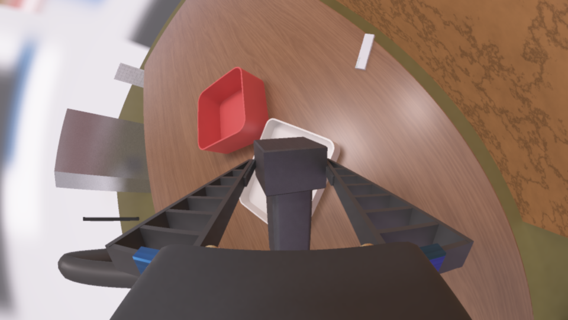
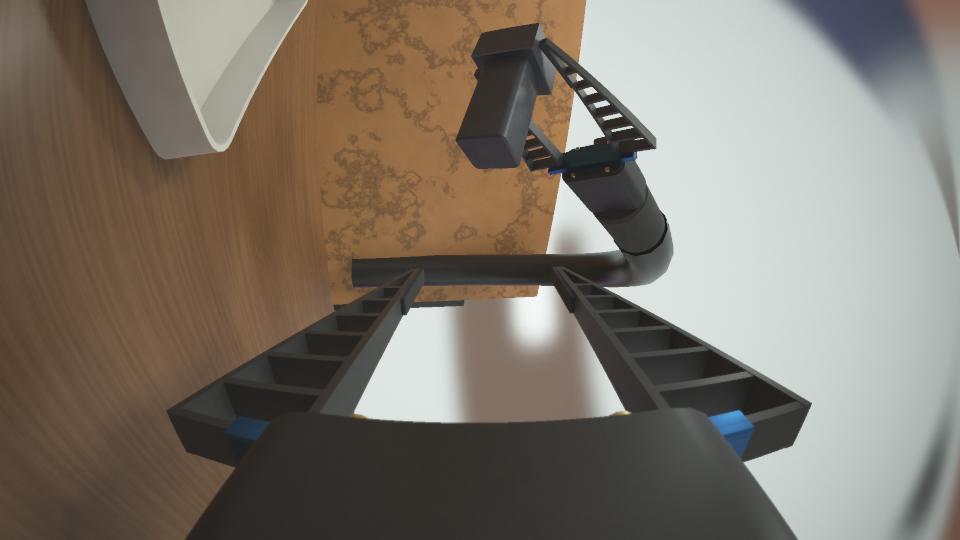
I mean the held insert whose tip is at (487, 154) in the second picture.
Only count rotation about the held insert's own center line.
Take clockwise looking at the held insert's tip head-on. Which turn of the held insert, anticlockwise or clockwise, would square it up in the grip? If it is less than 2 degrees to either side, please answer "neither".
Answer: anticlockwise
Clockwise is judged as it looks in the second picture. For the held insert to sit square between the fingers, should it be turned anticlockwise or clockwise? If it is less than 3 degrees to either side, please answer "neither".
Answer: anticlockwise
